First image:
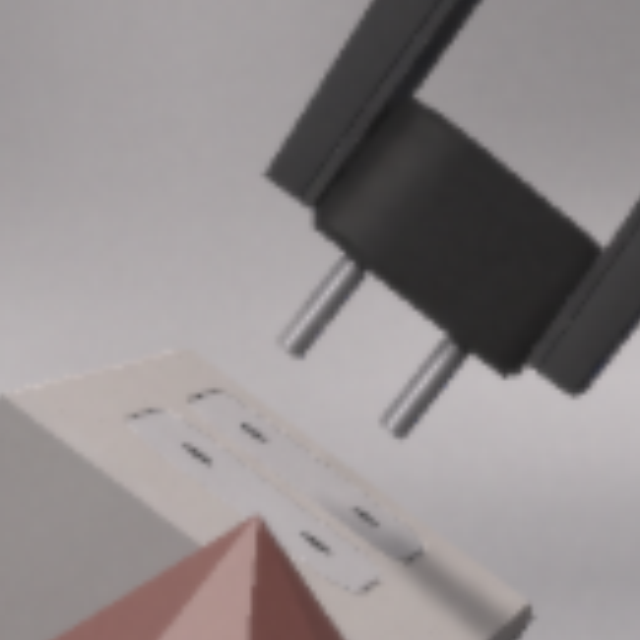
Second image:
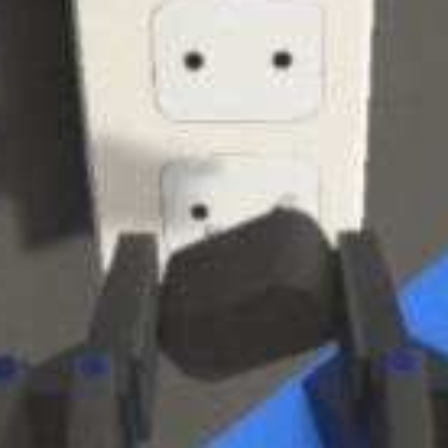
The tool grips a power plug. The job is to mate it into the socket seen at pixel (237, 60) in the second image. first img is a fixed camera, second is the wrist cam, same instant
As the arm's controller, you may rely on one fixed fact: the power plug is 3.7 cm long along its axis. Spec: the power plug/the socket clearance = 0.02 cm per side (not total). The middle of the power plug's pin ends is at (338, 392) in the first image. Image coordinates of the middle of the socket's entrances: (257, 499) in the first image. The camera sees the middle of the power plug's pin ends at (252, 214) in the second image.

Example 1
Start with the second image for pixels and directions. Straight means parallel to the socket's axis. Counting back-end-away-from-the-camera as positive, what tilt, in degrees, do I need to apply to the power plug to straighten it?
-8 degrees

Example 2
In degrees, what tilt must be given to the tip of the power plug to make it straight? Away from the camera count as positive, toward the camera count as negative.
+8°

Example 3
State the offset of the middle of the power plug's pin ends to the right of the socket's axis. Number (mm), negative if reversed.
3.8

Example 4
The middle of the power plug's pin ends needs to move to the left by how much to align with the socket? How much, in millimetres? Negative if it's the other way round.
3.8

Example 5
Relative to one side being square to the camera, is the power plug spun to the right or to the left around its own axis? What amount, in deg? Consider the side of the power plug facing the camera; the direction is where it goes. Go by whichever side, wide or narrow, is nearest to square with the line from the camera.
left, 30 deg

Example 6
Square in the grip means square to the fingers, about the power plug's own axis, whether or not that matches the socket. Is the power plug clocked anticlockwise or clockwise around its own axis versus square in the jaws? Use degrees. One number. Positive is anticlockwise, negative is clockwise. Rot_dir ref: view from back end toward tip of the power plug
28

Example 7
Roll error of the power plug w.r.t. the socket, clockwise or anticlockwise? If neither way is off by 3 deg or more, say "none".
anticlockwise

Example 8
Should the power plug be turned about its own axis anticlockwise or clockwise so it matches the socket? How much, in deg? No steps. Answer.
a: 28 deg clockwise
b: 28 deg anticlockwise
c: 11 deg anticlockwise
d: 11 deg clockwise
a

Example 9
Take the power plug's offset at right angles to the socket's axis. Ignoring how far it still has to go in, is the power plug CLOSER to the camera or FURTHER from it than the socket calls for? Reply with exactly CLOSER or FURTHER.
FURTHER

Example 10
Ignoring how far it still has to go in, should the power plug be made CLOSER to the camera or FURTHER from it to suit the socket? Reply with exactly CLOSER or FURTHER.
CLOSER

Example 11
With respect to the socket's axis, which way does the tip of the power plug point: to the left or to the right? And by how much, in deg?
right, 1 deg

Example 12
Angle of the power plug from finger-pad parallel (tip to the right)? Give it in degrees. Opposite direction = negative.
2
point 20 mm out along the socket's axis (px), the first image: (349, 370)
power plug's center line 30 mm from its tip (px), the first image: (476, 216)
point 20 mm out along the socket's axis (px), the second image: (236, 96)
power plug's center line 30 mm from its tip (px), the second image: (247, 309)
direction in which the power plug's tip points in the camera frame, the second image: [0.04, -0.66, 0.75]
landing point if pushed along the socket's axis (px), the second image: (252, 187)
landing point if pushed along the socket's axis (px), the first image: (284, 466)
